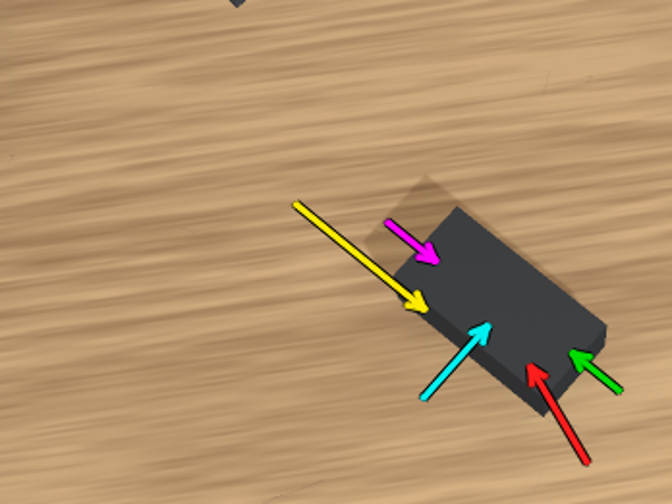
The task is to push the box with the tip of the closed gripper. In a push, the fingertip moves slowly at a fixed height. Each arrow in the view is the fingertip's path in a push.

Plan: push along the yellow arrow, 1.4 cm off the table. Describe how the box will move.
It slides, and turns counterclockwise by about 10° (seen from above).

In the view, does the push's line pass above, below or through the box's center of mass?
Below it

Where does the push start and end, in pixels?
From (296, 204) to (424, 308)
